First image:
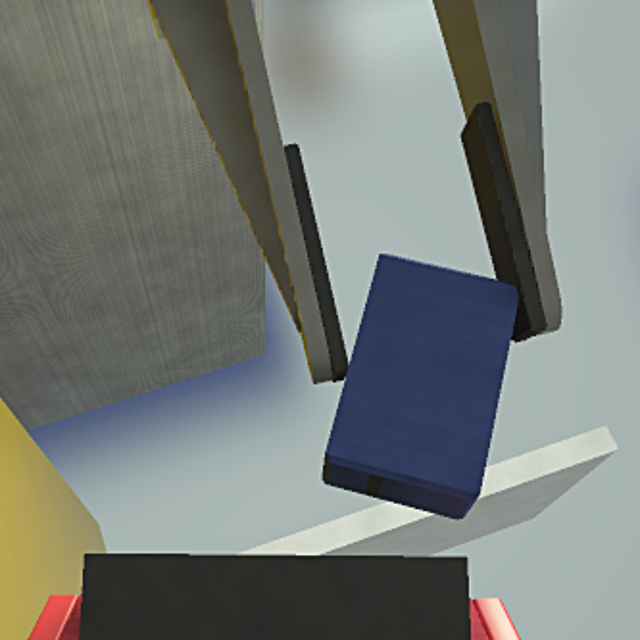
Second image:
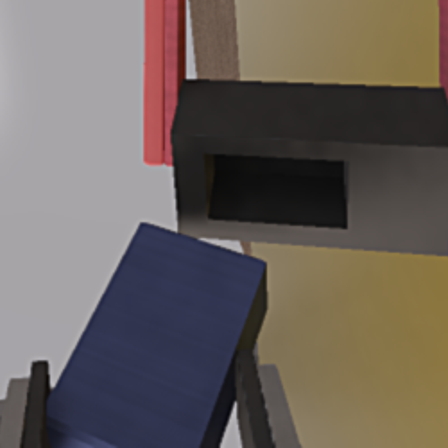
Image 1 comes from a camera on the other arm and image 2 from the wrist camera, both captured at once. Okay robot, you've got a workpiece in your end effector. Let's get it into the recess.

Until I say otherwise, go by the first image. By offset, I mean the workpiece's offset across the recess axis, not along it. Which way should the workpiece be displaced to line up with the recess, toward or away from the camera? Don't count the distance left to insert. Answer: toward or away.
toward

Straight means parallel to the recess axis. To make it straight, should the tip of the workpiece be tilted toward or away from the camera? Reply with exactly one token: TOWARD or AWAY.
AWAY

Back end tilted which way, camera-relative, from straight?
Away from the camera.

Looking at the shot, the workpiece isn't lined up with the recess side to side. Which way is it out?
Right

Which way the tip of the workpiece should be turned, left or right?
It should be turned to the right.

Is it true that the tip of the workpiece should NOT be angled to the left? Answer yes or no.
yes
